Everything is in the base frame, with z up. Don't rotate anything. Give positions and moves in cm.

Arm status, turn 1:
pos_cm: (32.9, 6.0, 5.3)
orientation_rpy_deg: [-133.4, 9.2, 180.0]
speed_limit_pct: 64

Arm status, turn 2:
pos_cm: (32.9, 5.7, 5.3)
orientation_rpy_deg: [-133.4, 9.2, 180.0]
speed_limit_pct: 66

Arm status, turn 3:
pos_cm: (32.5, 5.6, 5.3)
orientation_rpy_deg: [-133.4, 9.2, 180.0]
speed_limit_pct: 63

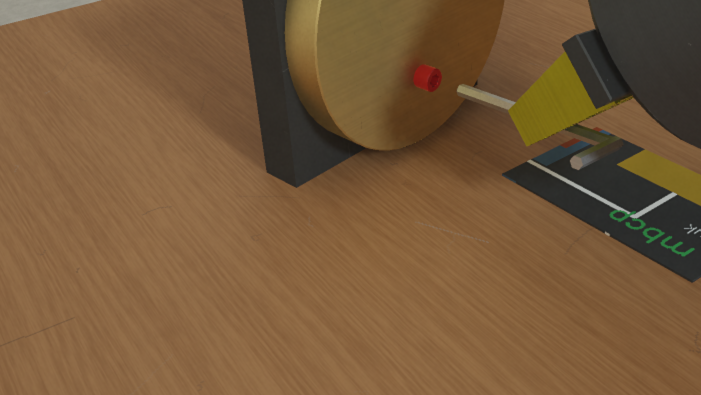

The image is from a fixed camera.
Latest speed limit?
63%
